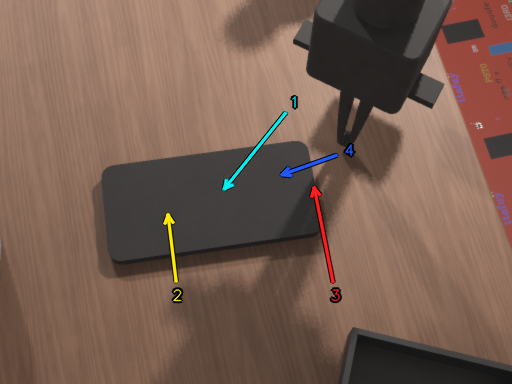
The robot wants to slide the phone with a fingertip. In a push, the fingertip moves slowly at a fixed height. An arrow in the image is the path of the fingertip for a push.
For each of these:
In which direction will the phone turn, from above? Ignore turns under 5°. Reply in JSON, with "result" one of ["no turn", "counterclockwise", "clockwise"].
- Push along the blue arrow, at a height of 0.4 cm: {"result": "no turn"}
